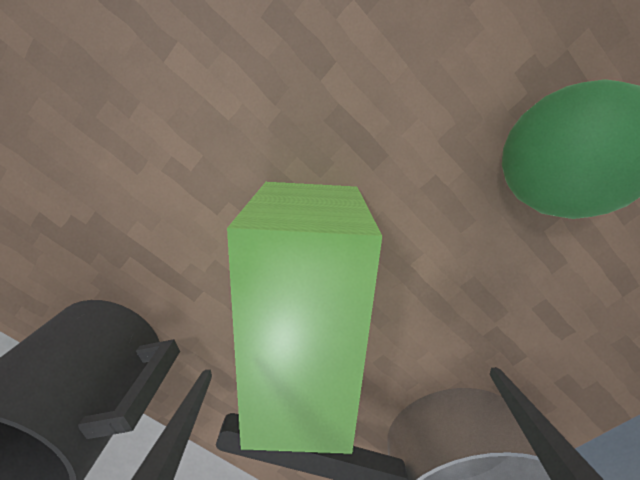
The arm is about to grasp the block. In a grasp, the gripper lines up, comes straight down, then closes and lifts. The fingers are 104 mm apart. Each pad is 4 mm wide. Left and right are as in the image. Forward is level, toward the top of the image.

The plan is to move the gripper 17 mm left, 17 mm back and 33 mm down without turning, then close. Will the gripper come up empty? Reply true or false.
false
